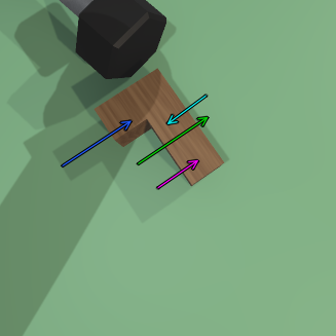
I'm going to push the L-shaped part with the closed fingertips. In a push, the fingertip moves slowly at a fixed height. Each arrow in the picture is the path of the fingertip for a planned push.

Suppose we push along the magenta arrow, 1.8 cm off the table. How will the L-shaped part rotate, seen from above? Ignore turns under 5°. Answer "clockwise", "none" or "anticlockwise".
anticlockwise
